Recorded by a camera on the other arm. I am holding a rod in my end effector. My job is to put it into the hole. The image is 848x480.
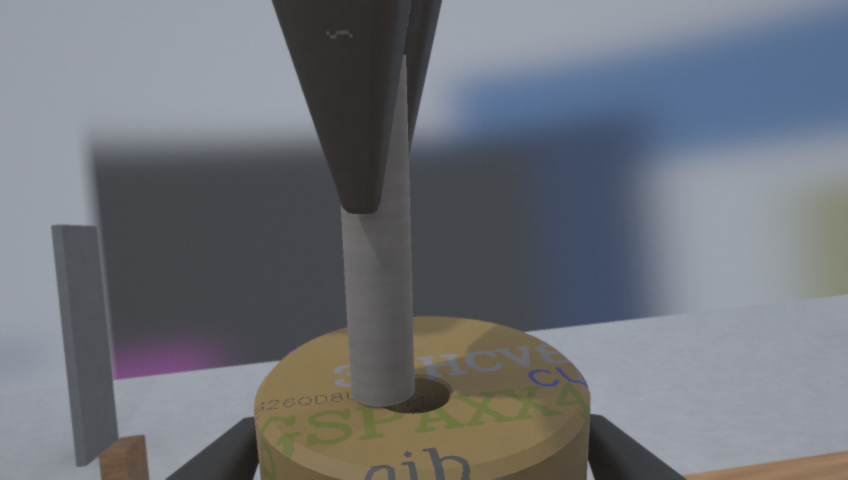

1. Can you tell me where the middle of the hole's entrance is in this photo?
(413, 392)
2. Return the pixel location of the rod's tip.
(383, 389)
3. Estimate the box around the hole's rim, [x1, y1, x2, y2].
[376, 375, 449, 411]
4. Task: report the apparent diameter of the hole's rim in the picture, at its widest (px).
73 px
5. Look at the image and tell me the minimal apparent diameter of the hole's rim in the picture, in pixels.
36 px
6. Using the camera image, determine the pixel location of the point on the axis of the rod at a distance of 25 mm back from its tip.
(377, 244)
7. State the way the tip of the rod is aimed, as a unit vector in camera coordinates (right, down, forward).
[0.02, 0.97, 0.22]
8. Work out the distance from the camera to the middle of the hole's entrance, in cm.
9.4 cm
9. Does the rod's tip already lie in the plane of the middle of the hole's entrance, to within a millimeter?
Yes
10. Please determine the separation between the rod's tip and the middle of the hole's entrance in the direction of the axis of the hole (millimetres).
0.5 mm
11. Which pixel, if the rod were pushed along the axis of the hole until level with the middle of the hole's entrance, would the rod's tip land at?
(383, 392)
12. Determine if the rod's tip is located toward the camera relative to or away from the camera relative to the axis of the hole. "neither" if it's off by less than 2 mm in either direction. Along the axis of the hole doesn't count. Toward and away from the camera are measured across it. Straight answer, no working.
neither
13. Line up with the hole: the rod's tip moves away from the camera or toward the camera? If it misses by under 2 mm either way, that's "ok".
ok
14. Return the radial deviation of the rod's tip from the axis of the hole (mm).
5.0 mm
